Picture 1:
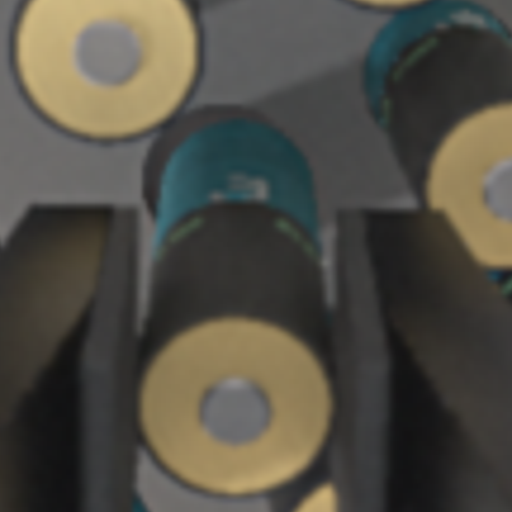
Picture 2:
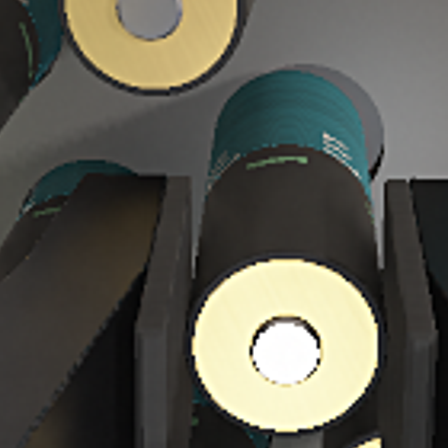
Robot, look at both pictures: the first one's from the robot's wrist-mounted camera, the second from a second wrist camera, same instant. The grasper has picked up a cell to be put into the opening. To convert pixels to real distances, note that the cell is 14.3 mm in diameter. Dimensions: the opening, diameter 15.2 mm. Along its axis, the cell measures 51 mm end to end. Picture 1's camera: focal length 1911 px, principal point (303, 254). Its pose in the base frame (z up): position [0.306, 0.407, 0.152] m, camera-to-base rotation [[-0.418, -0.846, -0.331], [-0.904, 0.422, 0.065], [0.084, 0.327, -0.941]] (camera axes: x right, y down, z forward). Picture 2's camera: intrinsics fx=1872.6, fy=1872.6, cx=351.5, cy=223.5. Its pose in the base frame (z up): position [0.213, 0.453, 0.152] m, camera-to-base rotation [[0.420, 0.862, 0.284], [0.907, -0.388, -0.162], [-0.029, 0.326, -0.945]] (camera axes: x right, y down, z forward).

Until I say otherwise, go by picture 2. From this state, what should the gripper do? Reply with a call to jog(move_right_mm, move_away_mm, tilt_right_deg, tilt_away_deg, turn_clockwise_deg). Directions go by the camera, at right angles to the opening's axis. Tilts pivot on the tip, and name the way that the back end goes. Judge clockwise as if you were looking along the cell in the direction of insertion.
jog(1.6, 0.2, -3, 1, 0)
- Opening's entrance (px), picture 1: (221, 181)
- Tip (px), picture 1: (238, 192)
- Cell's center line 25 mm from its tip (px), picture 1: (237, 283)
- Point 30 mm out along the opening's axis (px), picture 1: (238, 290)
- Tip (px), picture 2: (289, 142)
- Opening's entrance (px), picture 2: (306, 140)
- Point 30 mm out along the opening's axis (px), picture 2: (286, 245)
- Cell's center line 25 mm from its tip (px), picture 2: (287, 228)
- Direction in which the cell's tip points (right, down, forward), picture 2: [-0.03, -0.33, 0.94]
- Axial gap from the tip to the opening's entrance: 2.1 mm
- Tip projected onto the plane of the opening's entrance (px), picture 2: (290, 135)
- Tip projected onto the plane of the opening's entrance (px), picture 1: (237, 185)

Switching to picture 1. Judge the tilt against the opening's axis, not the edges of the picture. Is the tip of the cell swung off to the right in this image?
Yes.

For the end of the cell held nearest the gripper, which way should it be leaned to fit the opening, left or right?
right
